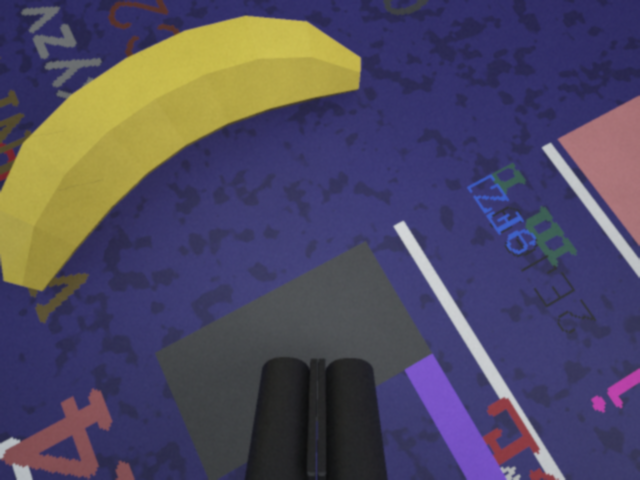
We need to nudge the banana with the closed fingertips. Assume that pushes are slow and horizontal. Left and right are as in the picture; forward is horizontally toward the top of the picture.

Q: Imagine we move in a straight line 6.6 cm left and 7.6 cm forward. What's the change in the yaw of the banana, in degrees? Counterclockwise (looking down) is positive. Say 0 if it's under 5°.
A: -33

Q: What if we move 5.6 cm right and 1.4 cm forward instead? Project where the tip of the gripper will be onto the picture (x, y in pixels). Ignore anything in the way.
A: (518, 319)

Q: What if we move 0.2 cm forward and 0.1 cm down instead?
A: (317, 363)
